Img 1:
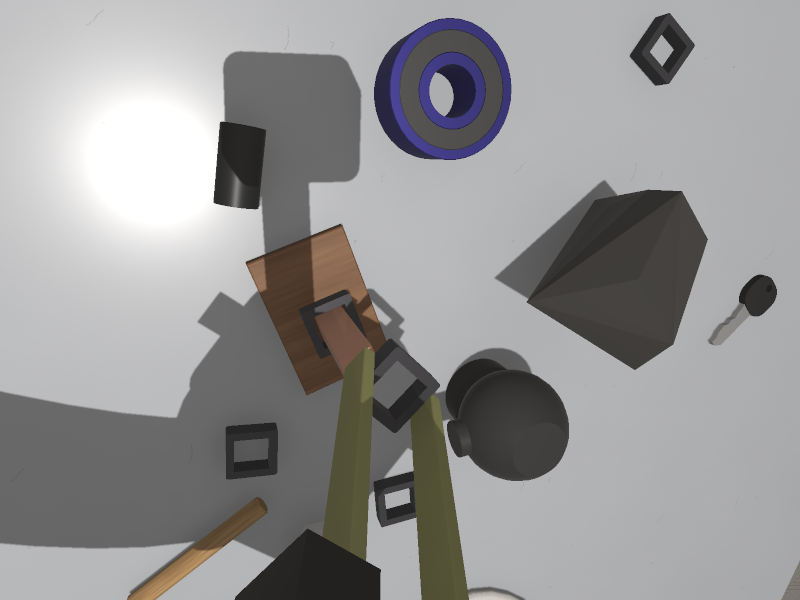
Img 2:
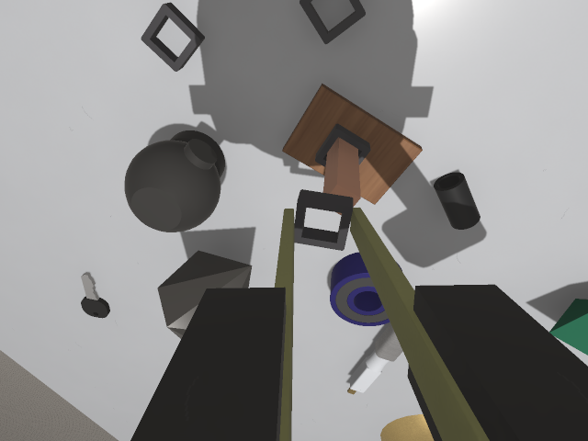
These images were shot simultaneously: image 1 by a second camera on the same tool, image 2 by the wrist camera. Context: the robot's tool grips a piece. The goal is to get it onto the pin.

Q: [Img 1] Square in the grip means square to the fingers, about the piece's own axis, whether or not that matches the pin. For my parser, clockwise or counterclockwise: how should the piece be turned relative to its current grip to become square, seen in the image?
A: counterclockwise
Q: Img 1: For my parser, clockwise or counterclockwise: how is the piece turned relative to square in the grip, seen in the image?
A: clockwise
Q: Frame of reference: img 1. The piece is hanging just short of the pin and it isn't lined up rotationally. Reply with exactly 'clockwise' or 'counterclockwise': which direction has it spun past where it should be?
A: counterclockwise
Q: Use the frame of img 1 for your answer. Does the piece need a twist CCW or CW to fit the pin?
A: It needs a 24.5° twist CW.
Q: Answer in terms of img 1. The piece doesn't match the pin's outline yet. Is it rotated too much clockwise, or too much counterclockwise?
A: It's rotated too much counterclockwise.
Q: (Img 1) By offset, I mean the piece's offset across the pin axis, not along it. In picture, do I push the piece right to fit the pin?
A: No
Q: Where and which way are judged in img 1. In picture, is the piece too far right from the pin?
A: Yes
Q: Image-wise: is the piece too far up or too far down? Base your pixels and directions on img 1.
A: Too far down
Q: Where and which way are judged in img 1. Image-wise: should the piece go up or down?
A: Up
